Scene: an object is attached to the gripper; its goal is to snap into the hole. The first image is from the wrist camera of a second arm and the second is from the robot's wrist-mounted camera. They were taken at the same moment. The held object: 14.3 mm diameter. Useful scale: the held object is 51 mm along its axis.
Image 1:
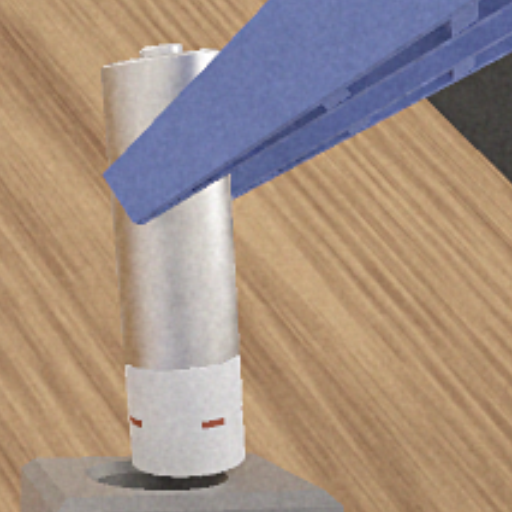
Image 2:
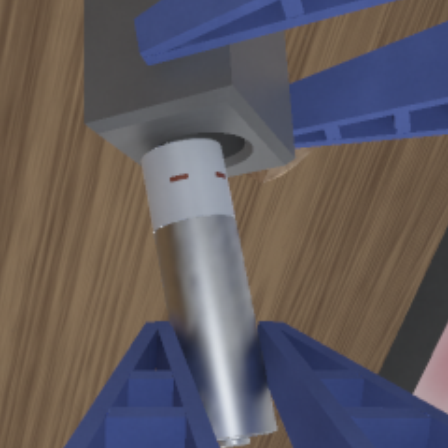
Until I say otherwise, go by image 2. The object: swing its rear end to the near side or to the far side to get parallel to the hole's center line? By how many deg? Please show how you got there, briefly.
If it were straight, the object would be seen about 67° from end-on
It's seen about 72° from end-on
Its rear end leans 72 - 67 = 5° to the far side, so its tip points to the near side
=> near side, 5°

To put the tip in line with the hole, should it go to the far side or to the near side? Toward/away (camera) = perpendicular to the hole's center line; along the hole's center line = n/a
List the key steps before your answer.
Image 2: tip at [180, 152], hole at [202, 153]
Image 1: tip at [188, 461], hole at [155, 474]
Let g be the gap along the axis, d the offset away from image 2's camera, and s the offset to the right in image 2
s ≈ -3.9 mm
In image 2 it looks -0.5 mm out along the axis: 0.92 g + 0.39 d + 0.01 s = -0.5
In image 1 it looks 4.1 mm across the axis (right is positive): -1.0 d - 0.1 s = 4.1
Solving: g = 1.1 mm, d = -3.7 mm
=> far side

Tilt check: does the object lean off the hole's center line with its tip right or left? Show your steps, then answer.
Tip at [180, 152]
50 mm back along its center line: [233, 437]
If it were straight, that would be at [193, 440]
The difference has a component of 40.9 px right
At about 6.28 px/mm, that's 40.9 / 6.28 = 6.5 mm
Its rear end leans asin(6.5 / 50) = 7° that way, so its tip points left
=> left
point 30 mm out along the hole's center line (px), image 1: [160, 235]
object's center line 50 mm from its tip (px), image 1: [161, 57]
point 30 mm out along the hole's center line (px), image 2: [211, 314]
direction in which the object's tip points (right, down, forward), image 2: [-0.14, -0.96, 0.23]
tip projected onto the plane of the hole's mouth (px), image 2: [180, 146]
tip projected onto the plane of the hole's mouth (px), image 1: [187, 469]
